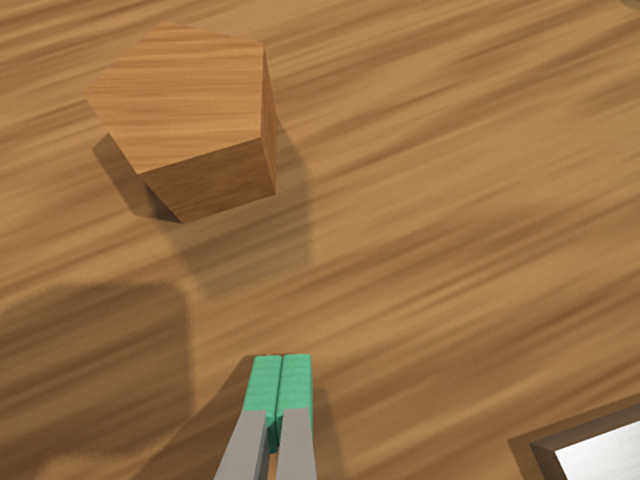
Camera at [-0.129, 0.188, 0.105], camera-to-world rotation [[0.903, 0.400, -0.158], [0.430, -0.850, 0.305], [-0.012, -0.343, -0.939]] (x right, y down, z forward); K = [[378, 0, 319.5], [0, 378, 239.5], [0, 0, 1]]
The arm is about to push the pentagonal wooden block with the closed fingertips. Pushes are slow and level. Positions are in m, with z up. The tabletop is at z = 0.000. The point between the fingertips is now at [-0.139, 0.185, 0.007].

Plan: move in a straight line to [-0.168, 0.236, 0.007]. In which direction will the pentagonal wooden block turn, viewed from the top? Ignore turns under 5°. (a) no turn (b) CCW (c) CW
b

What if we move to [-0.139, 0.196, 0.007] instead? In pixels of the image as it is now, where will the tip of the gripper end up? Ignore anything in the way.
[302, 332]
